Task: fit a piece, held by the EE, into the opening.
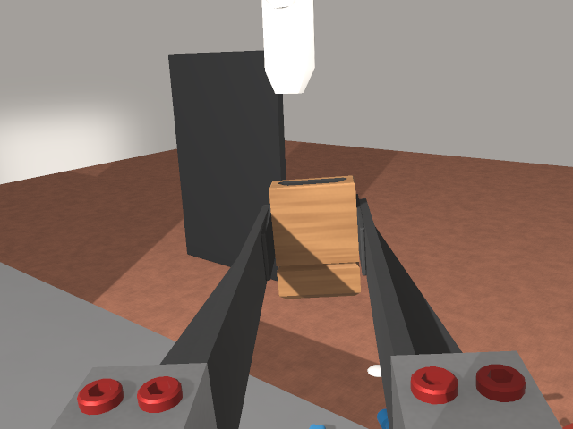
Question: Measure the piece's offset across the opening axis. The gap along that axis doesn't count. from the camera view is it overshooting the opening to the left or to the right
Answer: to the left
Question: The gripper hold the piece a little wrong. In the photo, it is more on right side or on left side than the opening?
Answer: Left side
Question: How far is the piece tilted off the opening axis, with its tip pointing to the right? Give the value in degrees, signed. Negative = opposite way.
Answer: -3
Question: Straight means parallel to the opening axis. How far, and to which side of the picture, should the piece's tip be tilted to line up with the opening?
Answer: 3° to the right
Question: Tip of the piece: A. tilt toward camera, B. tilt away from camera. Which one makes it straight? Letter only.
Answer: B
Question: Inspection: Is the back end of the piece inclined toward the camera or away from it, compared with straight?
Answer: The back end is inclined 4° away from the camera.
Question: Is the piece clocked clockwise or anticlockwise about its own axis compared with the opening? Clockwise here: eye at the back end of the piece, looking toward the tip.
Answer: clockwise
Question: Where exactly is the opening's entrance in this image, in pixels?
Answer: (312, 181)
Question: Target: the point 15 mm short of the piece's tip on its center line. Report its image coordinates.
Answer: (286, 39)
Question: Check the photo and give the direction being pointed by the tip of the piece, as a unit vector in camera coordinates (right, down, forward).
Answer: [0.04, 0.97, 0.22]
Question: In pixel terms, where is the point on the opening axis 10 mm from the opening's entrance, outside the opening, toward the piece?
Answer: (309, 148)
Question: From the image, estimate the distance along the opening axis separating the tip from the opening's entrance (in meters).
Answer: 0.0261
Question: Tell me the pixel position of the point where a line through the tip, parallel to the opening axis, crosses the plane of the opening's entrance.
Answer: (295, 181)
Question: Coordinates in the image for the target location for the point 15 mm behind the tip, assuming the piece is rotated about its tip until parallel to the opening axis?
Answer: (283, 39)
